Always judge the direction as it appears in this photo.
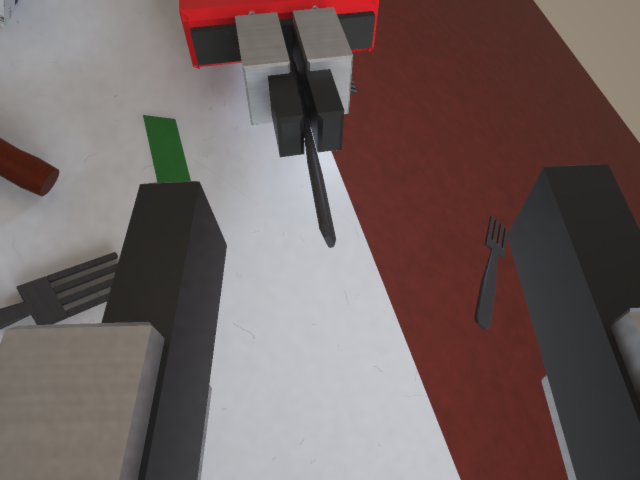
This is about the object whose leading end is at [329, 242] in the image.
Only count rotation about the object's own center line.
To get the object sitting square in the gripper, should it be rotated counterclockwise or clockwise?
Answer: Clockwise
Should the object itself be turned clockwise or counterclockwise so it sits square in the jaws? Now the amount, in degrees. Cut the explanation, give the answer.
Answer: 17° clockwise
